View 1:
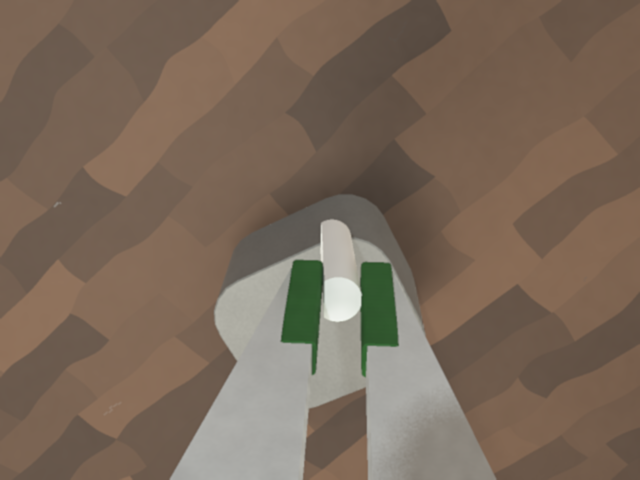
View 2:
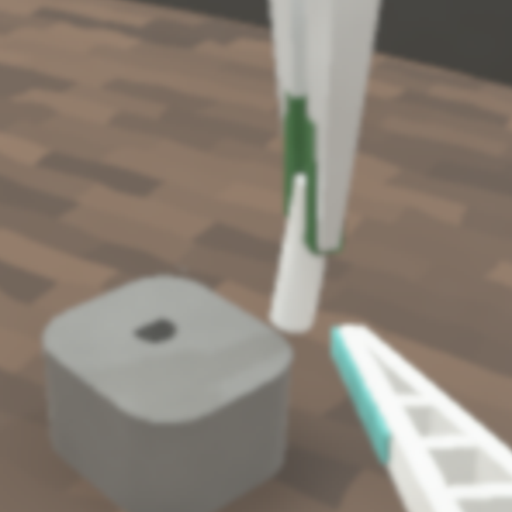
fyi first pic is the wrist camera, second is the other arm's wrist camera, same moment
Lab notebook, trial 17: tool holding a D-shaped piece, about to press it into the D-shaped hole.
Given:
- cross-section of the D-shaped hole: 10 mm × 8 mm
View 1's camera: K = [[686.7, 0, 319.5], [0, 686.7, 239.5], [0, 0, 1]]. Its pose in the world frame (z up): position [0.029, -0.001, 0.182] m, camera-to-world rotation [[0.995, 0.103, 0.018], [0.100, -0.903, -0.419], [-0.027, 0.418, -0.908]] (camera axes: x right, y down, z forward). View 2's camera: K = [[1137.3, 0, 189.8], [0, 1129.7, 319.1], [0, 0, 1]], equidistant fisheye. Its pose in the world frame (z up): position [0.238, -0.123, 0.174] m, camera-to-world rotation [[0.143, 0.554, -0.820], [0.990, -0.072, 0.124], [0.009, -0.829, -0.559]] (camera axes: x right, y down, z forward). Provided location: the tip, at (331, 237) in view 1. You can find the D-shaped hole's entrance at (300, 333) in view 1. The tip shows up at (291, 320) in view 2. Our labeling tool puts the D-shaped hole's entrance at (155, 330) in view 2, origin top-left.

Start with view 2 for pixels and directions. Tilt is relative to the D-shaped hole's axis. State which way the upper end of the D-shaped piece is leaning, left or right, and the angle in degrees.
Right, 6 degrees
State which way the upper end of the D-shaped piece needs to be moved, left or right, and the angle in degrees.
Left, 6 degrees
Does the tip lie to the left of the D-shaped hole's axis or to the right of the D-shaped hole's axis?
right
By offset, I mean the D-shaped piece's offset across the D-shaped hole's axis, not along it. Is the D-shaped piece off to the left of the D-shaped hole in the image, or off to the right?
It's off to the right.
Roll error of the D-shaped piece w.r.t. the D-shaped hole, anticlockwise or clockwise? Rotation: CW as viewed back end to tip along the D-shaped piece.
clockwise
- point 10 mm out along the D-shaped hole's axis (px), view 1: (298, 355)
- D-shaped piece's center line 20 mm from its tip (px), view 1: (334, 269)
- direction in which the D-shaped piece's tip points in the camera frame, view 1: [-0.02, -0.33, 0.94]
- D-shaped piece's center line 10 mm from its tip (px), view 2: (298, 282)
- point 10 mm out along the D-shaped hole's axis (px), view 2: (154, 292)
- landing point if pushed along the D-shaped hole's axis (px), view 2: (290, 333)
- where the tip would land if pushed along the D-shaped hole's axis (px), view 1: (331, 231)
